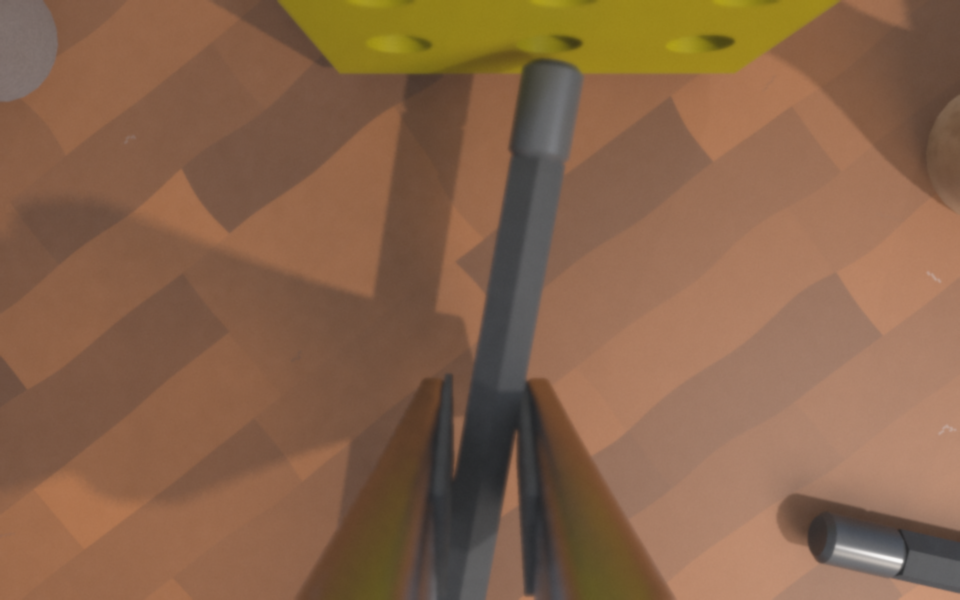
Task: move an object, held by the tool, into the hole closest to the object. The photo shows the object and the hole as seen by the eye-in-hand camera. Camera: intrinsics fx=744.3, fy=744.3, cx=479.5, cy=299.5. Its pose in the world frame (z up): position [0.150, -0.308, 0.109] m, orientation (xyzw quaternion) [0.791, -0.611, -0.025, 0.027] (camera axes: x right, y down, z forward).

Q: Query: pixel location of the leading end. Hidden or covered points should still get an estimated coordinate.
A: (554, 65)

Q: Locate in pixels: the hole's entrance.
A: (549, 44)

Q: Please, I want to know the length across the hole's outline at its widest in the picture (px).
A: 67 px

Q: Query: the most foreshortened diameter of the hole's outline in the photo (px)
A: 18 px

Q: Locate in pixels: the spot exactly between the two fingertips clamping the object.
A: (485, 418)

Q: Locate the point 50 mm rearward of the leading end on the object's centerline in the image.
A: (489, 425)

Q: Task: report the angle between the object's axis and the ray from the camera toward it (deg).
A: 77 deg

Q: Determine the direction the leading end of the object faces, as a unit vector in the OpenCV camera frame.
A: [0.17, -0.98, -0.09]

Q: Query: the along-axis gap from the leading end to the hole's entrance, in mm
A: 2.8 mm

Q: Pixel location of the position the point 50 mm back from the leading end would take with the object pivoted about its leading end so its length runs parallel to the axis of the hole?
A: (551, 432)

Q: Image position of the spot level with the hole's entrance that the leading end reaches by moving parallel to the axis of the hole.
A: (554, 44)

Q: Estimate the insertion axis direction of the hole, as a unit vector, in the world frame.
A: [0.97, 0.25, 0.00]

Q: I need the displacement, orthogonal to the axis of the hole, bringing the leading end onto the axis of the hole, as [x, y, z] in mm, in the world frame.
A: [-0.2, 0.7, -0.2]

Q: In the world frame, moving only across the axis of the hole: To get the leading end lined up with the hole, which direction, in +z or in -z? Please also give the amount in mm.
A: -z, 0.2 mm

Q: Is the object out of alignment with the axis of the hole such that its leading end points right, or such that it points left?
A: right

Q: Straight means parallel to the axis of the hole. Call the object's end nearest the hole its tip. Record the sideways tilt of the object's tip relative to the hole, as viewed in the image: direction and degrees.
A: Right, 10°
